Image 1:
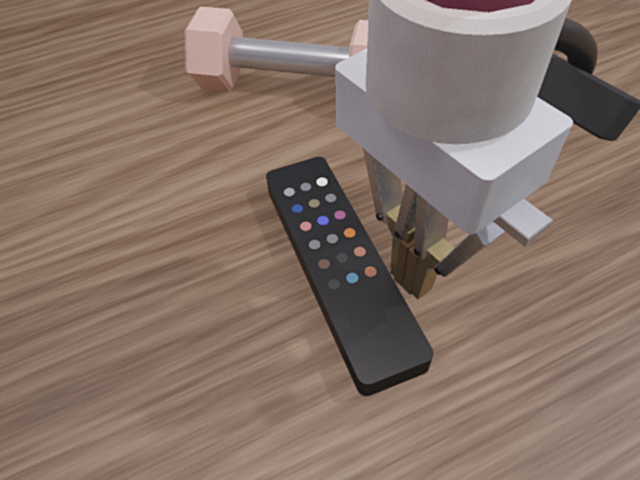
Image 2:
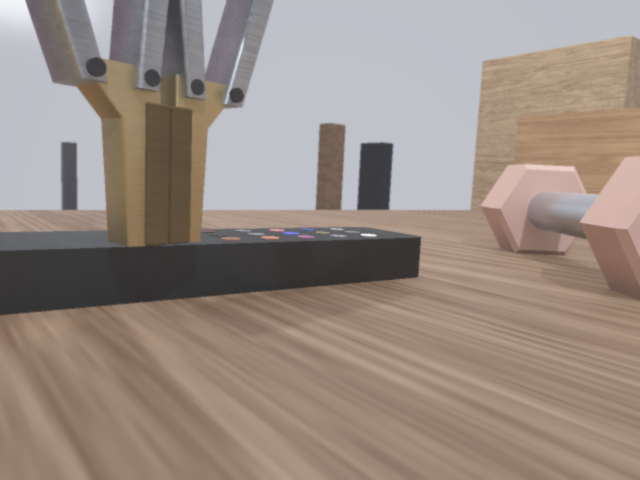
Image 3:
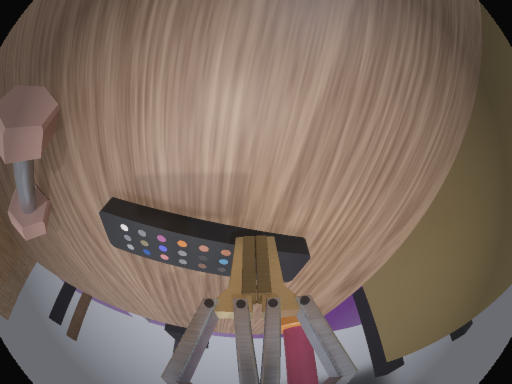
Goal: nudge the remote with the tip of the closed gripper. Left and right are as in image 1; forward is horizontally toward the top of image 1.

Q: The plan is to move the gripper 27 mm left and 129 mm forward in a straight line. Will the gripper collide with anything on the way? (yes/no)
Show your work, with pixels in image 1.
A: Path of the gripper's tip: [410, 280] to [357, 132]
Height above the table: 20 mm to 20 mm
Nothing is in the way.
Answer: no
